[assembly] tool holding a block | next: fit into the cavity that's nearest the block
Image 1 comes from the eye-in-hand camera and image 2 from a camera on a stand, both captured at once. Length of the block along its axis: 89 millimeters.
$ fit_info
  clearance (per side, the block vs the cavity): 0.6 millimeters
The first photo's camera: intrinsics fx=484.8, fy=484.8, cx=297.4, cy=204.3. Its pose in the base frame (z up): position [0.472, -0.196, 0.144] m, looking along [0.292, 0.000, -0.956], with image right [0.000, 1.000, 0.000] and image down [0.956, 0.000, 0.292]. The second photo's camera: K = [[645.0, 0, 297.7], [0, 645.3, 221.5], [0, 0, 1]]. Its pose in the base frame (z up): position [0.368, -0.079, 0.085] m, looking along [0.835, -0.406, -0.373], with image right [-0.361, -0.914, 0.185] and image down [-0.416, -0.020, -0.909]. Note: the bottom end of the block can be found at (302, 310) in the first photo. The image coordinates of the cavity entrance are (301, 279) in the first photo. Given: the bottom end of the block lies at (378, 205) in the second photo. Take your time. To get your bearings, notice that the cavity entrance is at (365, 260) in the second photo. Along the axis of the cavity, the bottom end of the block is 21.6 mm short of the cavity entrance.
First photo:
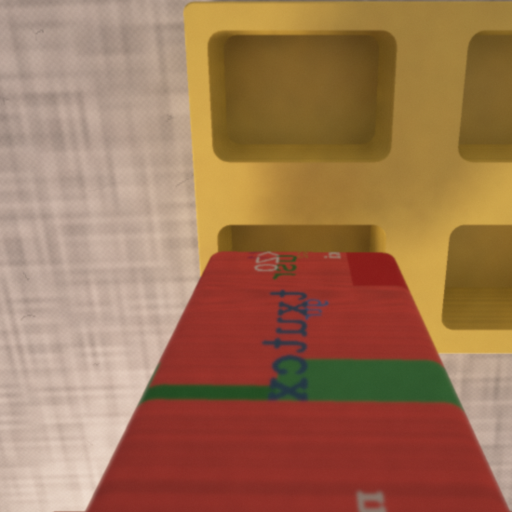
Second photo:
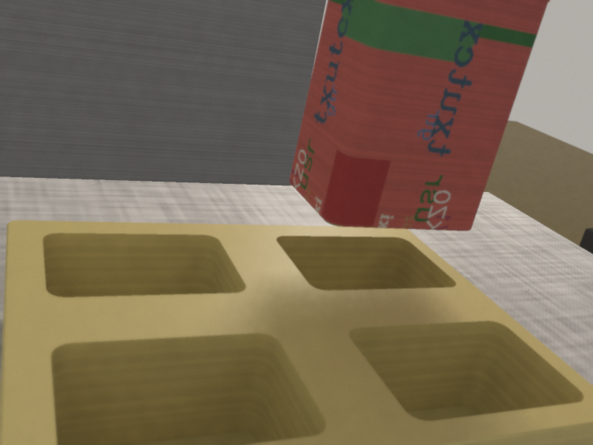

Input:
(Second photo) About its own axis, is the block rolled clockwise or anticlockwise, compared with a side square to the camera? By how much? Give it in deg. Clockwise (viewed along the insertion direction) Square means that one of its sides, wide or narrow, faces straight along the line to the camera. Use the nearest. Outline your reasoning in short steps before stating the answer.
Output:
Across its tip, its midline runs from (305, 201) to (444, 208)
Square to the camera, that would run from (301, 184) to (458, 226)
So it's rolled about 33° anticlockwise
Answer: anticlockwise, 33°

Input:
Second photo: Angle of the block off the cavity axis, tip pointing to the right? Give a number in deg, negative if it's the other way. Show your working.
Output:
Tip at (378, 205)
50 mm back along its center line: (418, 60)
If it were straight, that would be at (415, 59)
The difference has a component of 3.2 px to the right
At about 3.19 px/mm, that's 3.2 / 3.19 = 1.0 mm
Its back end leans asin(1.0 / 50) = 1° that way, so its tip points to the left
Answer: -1

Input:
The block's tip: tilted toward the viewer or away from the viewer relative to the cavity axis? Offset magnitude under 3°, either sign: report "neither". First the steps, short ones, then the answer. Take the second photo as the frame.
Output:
If it were straight, the block would be seen about 71° from end-on
It's seen about 71° from end-on
Its back end leans 71 - 71 = 0°
Answer: neither
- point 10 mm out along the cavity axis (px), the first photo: (301, 292)
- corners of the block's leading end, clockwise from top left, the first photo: (207, 250), (397, 252), (390, 367), (213, 365)
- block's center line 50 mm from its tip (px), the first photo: (300, 430)
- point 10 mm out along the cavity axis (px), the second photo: (371, 235)
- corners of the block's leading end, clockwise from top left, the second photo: (285, 179), (417, 188), (476, 231), (329, 226)
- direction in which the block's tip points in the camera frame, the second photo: [-0.20, 0.90, 0.38]
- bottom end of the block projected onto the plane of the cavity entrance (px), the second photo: (364, 260)
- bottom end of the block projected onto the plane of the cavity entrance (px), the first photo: (301, 279)
